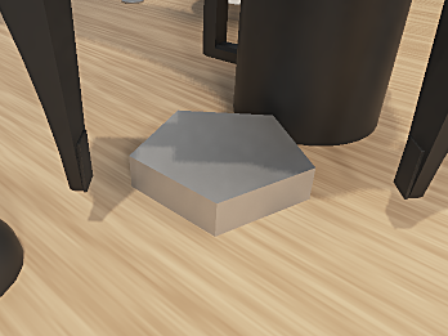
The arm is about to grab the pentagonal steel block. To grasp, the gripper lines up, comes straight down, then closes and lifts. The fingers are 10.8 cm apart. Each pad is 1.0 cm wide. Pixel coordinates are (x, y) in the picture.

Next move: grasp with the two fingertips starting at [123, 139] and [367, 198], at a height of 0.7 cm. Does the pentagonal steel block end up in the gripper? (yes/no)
yes
